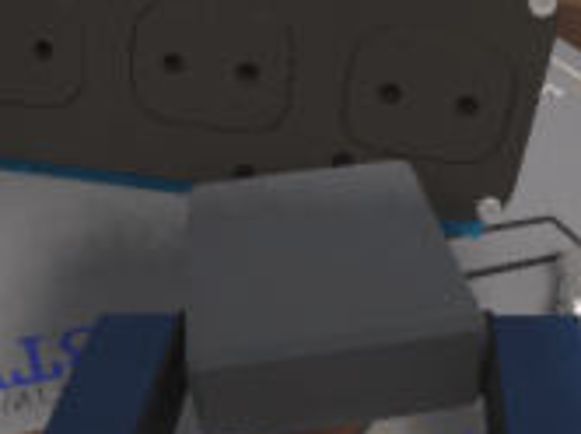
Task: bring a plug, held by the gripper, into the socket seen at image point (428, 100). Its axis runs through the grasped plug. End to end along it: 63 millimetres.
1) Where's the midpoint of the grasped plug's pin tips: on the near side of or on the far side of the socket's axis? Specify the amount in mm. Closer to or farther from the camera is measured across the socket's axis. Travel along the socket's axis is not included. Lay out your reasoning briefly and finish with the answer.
Leading end at [293, 167], socket at [428, 100]
Gap along the axis ≈ 44.4 mm
Pushed straight in, it lands at [318, 80]
Its miss has a component of 5.4 px to the near side
Scale that way ≈ 3.78 px/mm
Offset = 5.4 / 3.78 = 1.4 mm
So: Near side, 1.4 mm
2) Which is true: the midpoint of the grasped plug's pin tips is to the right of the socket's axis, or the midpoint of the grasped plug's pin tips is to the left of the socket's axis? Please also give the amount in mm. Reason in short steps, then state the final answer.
Leading end at [293, 167], socket at [428, 100]
Gap along the axis ≈ 44.4 mm
Pushed straight in, it lands at [318, 80]
Its miss has a component of 111.7 px left
Scale that way ≈ 4.13 px/mm
Offset = 111.7 / 4.13 = 27.0 mm
So: Left, 27.0 mm
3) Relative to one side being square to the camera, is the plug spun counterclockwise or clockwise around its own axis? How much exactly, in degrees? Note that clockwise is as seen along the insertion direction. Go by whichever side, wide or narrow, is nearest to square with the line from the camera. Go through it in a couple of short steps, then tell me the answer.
Across its leading end, its midline runs from [233, 174] to [352, 160]
Square to the camera, that would run from [234, 180] to [351, 154]
So it's rolled about 6° clockwise
So: Clockwise, 6°
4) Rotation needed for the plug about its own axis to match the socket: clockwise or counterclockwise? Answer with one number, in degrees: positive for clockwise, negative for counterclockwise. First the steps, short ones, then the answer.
Across its leading end, its midline runs from [233, 174] to [352, 160]
Matched to the socket, that would run from [233, 165] to [351, 169]
So it's rolled about 10° counterclockwise
So: 10
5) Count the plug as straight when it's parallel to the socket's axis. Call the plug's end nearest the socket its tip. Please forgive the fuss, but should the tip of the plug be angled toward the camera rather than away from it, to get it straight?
Yes
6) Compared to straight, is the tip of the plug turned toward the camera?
No
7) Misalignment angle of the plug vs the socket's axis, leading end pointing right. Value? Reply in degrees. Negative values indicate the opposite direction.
-13
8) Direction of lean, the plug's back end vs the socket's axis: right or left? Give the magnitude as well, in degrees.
Right, 13°
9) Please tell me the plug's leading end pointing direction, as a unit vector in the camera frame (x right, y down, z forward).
[-0.23, -0.56, 0.79]
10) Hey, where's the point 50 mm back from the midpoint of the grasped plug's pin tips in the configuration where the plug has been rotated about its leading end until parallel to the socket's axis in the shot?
[247, 335]
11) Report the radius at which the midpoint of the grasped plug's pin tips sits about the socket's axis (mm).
27.1 mm
